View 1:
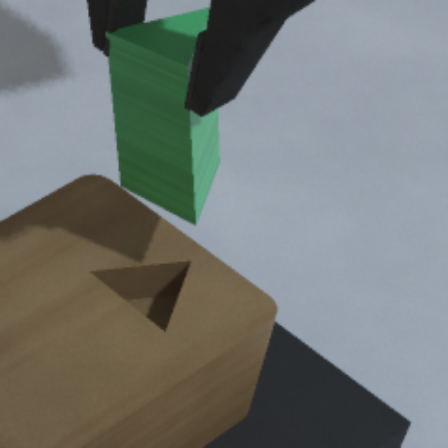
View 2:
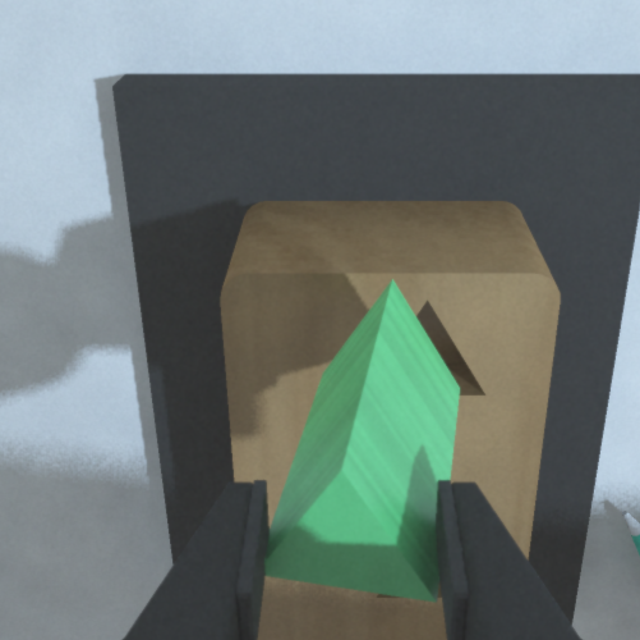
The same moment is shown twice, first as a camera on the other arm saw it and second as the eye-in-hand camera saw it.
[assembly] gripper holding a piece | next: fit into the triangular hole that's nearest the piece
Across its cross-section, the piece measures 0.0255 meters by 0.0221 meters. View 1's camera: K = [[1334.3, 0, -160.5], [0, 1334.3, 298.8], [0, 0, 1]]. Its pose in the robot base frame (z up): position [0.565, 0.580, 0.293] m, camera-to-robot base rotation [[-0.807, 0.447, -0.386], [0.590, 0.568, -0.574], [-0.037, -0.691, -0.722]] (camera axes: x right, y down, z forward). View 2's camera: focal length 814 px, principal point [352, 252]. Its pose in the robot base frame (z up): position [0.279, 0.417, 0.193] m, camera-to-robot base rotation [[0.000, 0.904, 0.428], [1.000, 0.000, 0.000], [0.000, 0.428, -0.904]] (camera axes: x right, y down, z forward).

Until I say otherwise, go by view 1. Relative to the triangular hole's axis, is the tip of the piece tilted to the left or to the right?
right

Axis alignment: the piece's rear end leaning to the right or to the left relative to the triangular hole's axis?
left

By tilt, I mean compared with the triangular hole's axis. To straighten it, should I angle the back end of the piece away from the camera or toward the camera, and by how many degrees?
Toward the camera, 3 degrees

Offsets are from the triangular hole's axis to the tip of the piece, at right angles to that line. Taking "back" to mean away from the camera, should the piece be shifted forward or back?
forward

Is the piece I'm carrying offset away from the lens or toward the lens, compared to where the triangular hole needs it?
It's offset away from the lens.

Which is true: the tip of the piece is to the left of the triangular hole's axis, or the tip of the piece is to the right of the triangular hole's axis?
right
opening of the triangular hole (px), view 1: [148, 287]
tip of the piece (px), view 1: [178, 191]
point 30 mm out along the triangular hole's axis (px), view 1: [165, 198]
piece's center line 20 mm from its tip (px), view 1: [174, 125]
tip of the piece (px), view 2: [391, 348]
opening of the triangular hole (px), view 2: [424, 365]
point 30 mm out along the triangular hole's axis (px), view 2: [438, 460]
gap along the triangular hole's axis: 18.0 mm
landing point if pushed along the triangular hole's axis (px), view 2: [387, 300]
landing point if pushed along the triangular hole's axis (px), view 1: [168, 243]

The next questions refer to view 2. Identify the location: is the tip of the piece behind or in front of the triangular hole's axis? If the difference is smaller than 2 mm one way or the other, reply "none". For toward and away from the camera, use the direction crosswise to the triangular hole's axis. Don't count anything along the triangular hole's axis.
in front

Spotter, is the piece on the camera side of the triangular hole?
Yes
